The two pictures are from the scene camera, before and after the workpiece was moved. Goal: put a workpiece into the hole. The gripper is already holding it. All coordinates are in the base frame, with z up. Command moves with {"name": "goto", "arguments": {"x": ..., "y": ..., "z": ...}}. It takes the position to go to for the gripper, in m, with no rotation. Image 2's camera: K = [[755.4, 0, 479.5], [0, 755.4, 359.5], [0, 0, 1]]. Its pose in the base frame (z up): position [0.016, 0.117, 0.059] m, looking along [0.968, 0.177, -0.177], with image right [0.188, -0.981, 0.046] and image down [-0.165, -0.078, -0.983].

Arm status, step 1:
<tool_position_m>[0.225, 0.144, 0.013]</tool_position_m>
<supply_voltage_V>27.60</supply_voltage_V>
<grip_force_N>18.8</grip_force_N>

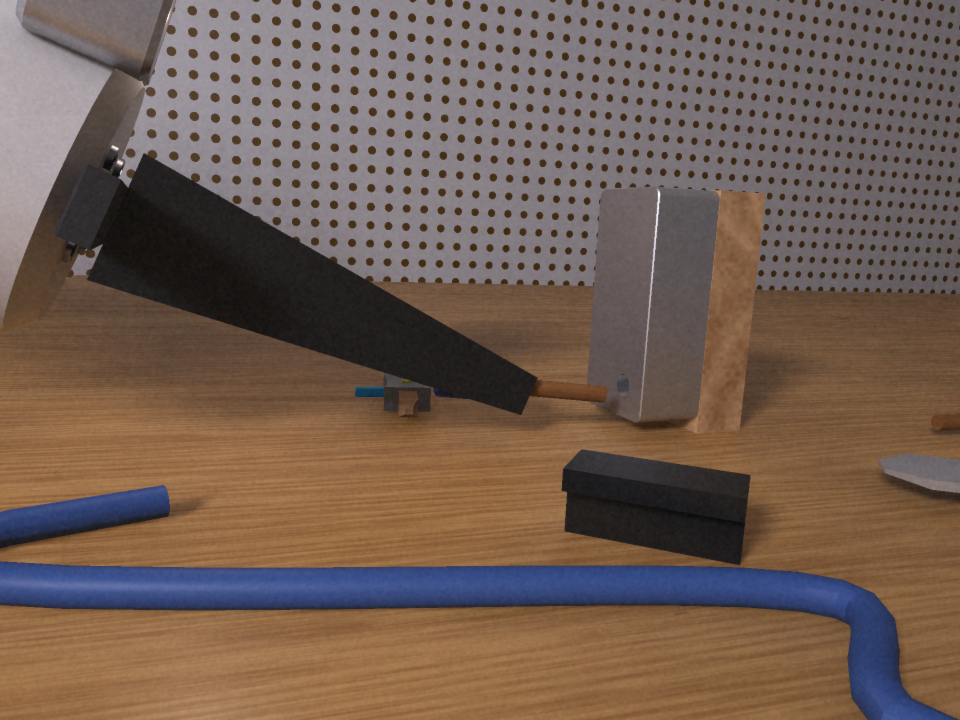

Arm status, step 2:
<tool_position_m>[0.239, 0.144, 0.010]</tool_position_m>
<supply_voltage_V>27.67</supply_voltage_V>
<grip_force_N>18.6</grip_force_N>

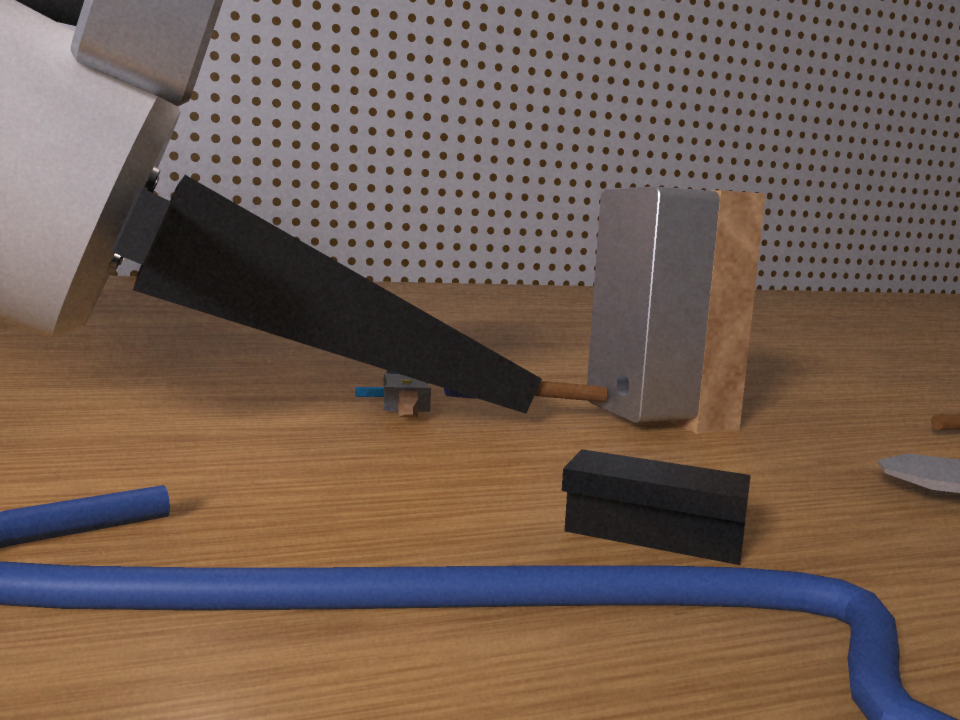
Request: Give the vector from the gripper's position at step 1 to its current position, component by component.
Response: [0.014, 0.000, -0.003]

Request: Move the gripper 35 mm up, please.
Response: {"name": "goto", "arguments": {"x": 0.239, "y": 0.144, "z": 0.045}}
